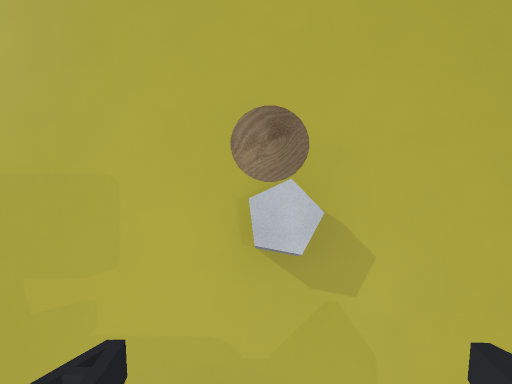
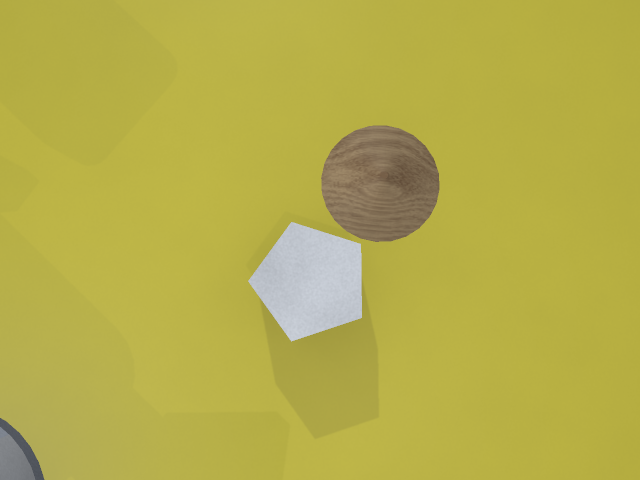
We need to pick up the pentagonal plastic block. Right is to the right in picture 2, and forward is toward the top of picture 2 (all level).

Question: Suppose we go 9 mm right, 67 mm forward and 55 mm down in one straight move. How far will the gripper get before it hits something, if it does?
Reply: All the way
